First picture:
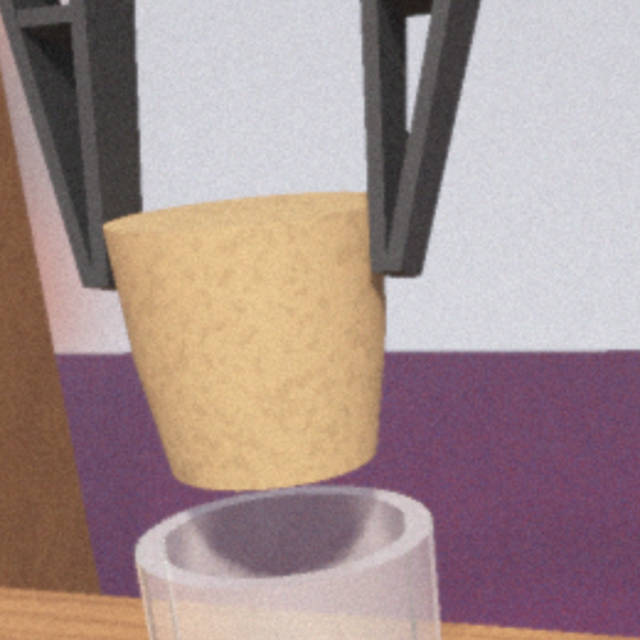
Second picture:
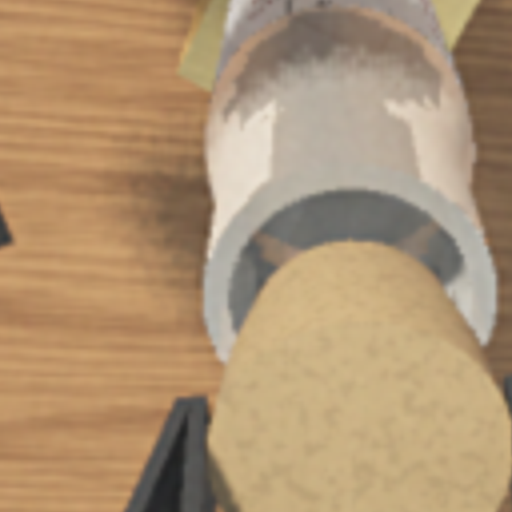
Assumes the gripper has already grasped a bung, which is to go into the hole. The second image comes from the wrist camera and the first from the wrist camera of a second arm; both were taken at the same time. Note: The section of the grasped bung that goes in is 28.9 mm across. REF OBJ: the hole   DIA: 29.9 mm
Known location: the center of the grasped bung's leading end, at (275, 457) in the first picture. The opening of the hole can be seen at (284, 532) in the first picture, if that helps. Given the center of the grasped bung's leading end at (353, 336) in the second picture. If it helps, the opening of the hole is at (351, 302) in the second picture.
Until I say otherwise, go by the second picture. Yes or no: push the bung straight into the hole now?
Yes. It's lined up and straight, so slide it straight in.
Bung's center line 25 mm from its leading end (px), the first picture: (247, 237)
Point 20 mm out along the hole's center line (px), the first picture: (263, 367)
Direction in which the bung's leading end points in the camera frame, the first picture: [0.09, 0.90, 0.42]
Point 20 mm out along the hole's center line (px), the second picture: (356, 378)
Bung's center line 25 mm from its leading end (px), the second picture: (361, 444)
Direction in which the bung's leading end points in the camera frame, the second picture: [-0.09, -0.48, 0.87]
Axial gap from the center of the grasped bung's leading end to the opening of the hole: 9.2 mm
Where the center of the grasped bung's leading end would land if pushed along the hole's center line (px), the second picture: (351, 303)
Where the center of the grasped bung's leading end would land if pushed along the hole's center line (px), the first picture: (284, 532)
